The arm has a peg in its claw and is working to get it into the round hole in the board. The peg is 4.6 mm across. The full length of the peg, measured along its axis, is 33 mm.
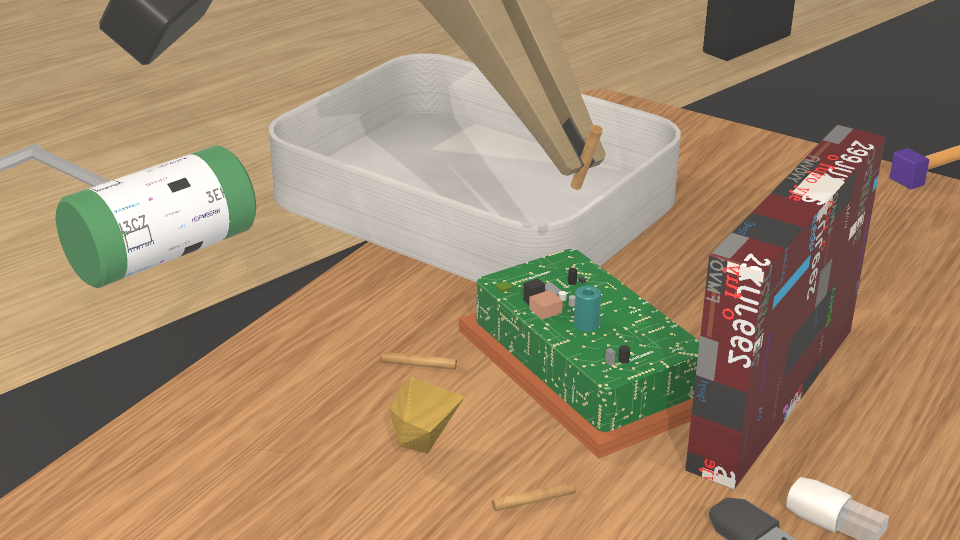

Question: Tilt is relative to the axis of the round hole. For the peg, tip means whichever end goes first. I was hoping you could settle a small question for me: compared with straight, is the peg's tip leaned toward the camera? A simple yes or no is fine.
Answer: No

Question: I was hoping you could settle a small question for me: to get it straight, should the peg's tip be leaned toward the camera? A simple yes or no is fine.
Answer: Yes

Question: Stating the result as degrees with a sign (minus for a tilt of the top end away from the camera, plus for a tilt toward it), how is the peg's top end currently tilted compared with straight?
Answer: +18°

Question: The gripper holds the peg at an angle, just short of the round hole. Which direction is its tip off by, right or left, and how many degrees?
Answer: Left, 12 degrees

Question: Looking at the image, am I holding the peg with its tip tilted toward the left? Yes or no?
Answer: Yes

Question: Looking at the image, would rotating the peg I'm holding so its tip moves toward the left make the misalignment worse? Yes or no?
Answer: Yes

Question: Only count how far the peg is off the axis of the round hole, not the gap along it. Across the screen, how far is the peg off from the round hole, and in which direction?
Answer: 7.5 mm to the left

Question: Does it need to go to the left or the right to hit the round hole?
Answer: right

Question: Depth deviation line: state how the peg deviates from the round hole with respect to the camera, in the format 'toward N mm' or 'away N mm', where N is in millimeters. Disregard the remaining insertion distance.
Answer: away 9.9 mm

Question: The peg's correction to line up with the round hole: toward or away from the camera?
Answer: Toward

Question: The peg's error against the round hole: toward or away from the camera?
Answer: Away
